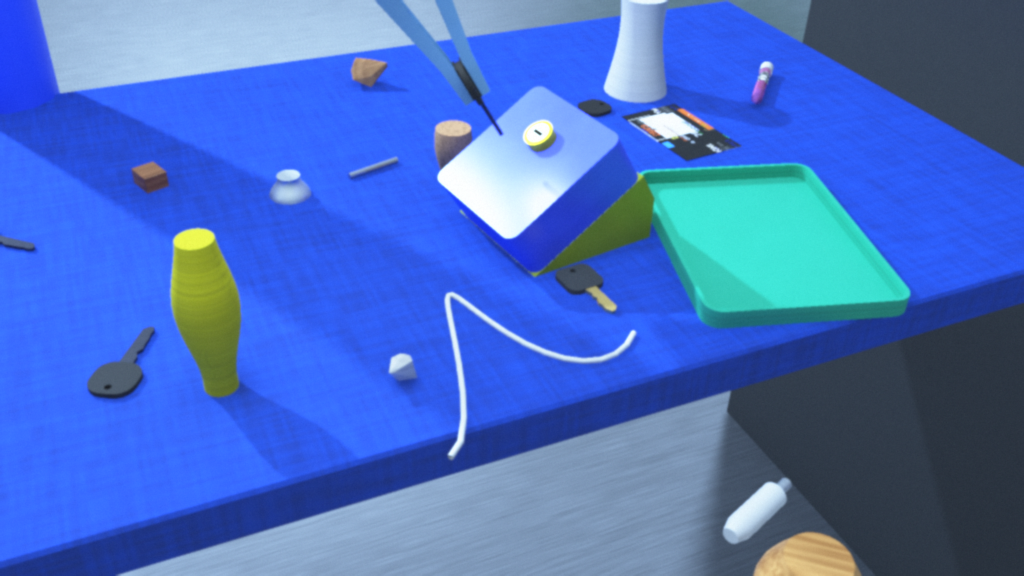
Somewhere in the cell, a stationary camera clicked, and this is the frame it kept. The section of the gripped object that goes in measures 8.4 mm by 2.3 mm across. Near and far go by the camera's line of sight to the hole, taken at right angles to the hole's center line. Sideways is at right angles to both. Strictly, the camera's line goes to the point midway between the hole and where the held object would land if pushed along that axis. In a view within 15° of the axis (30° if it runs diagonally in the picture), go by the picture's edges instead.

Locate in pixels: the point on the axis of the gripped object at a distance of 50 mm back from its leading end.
(466, 78)
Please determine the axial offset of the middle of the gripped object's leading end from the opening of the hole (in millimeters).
18.9 mm
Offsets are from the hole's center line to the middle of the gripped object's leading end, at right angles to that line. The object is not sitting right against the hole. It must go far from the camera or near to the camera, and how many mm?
Far from the camera, by 5.0 mm.
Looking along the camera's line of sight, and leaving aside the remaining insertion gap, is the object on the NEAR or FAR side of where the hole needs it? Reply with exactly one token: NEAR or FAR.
NEAR
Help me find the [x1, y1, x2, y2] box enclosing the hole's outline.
[532, 128, 543, 136]
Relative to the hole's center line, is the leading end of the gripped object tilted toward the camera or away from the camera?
Away
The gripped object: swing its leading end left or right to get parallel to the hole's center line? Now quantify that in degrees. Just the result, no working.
0°
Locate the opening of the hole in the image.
(538, 132)
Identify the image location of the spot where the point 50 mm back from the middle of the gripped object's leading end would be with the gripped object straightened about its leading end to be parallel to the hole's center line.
(464, 77)
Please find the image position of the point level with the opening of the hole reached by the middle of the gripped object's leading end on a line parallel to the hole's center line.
(514, 153)
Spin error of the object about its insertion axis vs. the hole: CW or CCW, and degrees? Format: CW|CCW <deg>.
CW 17
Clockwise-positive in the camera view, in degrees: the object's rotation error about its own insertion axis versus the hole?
17°
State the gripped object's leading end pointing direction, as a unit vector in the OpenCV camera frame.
[0.40, 0.52, 0.75]
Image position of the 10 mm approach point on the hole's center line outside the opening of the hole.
(531, 121)
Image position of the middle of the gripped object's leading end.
(501, 134)
